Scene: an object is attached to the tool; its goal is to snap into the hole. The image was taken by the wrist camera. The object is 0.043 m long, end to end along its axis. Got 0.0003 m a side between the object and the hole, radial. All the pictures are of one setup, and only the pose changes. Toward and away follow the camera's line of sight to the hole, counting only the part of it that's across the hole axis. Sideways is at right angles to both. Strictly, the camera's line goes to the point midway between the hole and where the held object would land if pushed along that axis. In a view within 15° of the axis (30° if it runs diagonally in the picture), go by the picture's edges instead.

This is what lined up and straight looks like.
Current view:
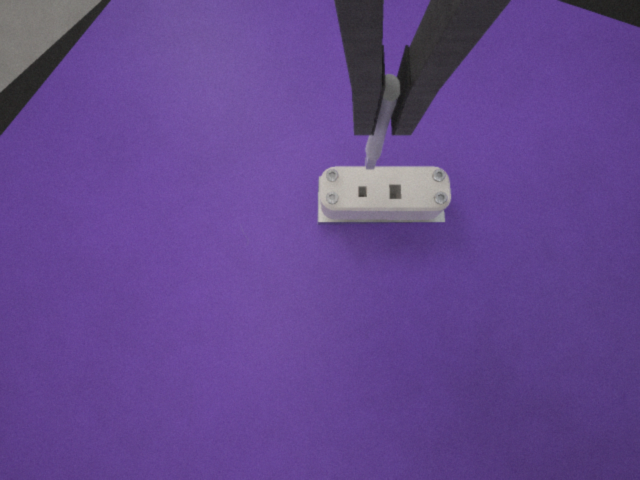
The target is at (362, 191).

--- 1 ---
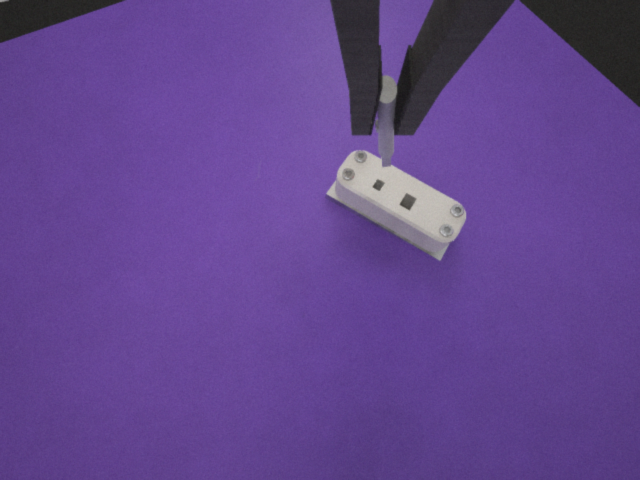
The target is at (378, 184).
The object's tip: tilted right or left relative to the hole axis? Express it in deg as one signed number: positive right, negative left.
9

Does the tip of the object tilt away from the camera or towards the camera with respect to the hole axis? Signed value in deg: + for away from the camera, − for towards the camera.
11

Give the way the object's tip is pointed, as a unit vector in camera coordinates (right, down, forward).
[0.18, 0.20, 0.96]

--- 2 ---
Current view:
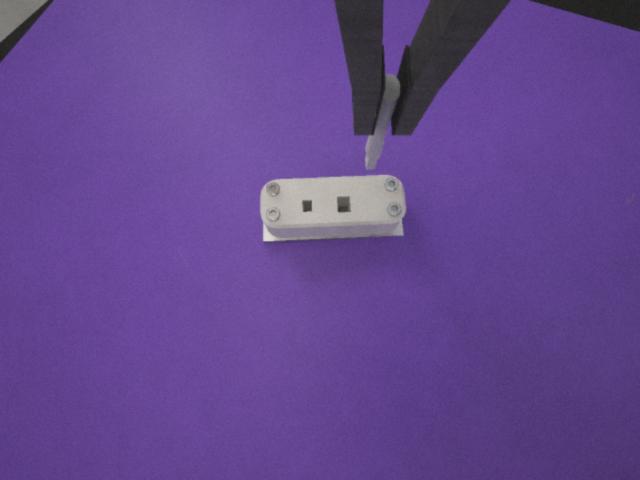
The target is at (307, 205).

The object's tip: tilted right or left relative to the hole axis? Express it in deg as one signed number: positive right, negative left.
0

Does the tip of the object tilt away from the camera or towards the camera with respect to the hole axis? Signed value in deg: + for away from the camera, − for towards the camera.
2

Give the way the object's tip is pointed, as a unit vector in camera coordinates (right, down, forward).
[0.01, 0.23, 0.97]

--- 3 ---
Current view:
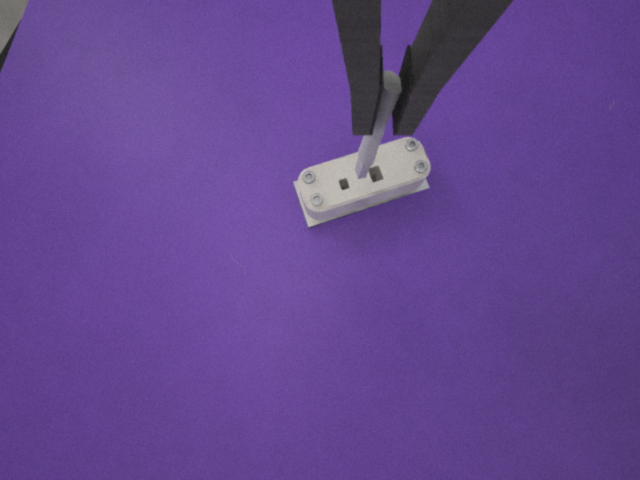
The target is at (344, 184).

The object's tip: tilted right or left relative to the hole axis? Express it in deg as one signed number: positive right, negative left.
-3

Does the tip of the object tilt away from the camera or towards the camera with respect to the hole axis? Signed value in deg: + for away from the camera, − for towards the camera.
-11

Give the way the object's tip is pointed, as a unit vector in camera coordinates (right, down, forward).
[-0.09, 0.36, 0.93]

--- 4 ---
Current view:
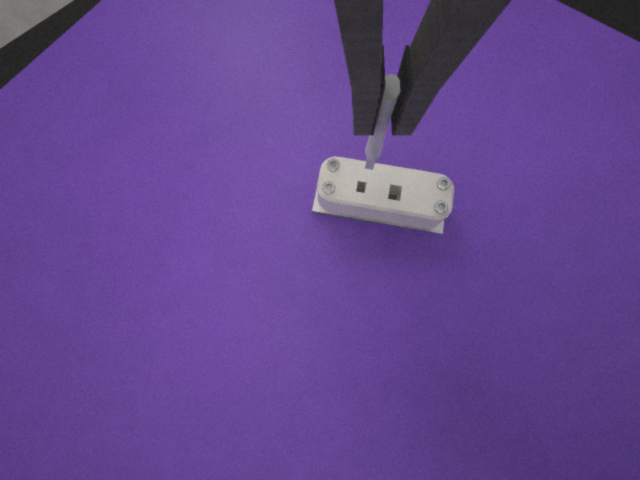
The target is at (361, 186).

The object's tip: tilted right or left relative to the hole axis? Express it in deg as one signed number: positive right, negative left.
1

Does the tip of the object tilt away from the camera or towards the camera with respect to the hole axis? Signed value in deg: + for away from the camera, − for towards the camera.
0

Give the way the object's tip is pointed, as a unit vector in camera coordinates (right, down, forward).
[0.01, 0.23, 0.97]

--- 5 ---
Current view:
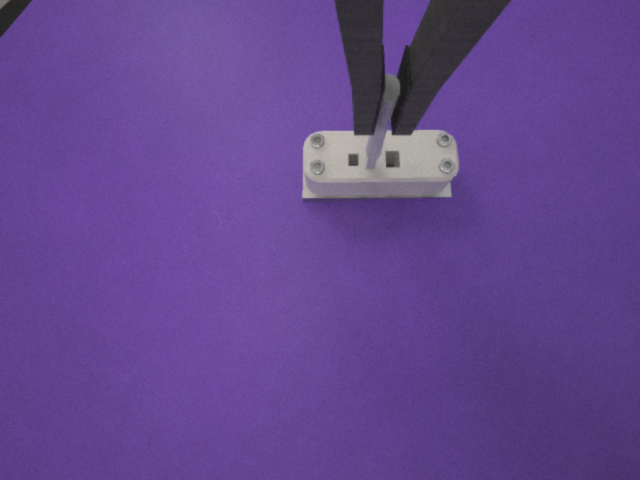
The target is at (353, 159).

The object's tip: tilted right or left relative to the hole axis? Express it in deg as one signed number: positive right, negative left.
0

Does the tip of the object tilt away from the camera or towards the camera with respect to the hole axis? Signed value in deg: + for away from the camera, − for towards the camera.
0

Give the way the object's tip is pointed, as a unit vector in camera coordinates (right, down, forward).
[0.01, 0.23, 0.97]

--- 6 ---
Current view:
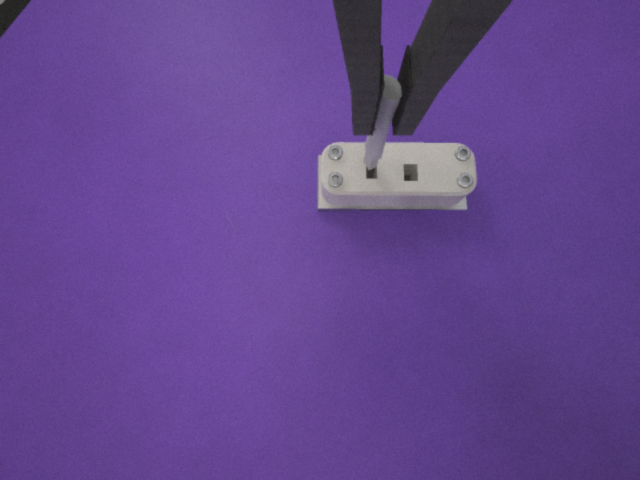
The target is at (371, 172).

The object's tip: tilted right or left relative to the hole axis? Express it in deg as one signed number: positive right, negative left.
1

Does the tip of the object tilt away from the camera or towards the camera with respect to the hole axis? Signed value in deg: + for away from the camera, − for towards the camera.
-1

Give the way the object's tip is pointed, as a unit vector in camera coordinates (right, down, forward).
[0.01, 0.23, 0.97]
